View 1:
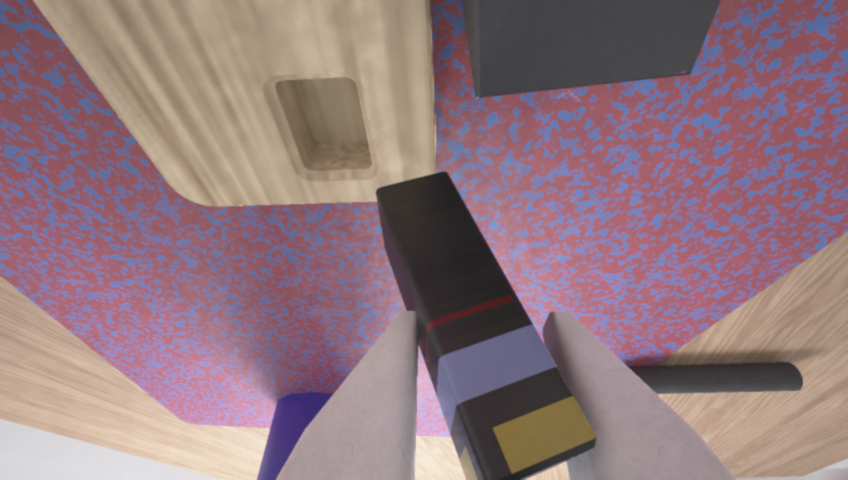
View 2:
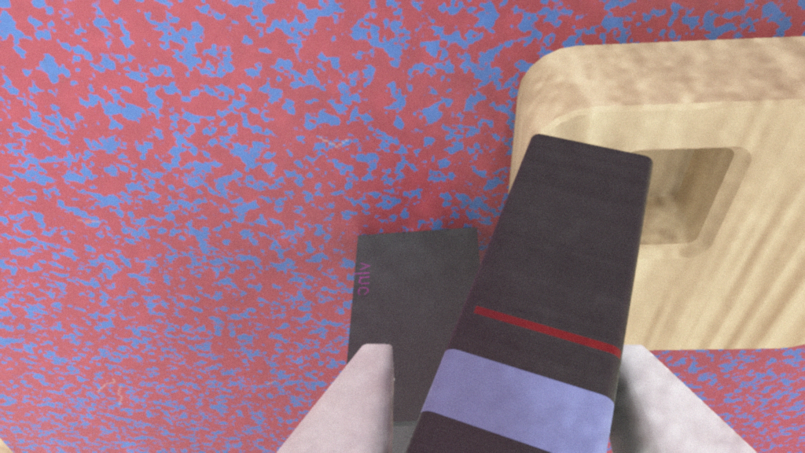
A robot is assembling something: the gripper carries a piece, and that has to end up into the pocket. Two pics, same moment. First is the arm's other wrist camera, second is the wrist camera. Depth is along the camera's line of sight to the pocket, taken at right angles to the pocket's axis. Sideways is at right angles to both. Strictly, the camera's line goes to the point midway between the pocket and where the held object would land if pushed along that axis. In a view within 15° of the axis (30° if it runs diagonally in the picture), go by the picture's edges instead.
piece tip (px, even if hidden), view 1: (413, 211)
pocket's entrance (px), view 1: (326, 133)
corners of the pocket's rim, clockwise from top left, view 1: (269, 85), (353, 81), (372, 173), (304, 175)
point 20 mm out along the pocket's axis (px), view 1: (307, 191)
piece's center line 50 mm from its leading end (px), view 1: (509, 429)
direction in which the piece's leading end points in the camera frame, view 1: [-0.33, -0.75, 0.58]
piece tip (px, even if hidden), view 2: (577, 203)
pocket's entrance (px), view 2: (666, 208)
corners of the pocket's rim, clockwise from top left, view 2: (629, 158), (742, 155), (698, 251), (602, 253)
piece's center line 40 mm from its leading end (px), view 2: (511, 440)
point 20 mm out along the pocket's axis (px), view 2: (700, 302)
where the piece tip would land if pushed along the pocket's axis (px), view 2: (565, 150)
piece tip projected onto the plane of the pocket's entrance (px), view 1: (414, 179)

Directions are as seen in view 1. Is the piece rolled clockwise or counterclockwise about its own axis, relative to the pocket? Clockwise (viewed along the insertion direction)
clockwise

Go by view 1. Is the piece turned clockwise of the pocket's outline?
Yes.

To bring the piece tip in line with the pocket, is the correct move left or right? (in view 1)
left

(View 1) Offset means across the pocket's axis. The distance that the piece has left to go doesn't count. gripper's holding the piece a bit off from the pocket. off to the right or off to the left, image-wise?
to the right

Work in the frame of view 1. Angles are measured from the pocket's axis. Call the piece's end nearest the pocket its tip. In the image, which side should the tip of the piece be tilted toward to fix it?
Right

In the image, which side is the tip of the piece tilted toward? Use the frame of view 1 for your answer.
Left

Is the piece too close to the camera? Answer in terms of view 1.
No.
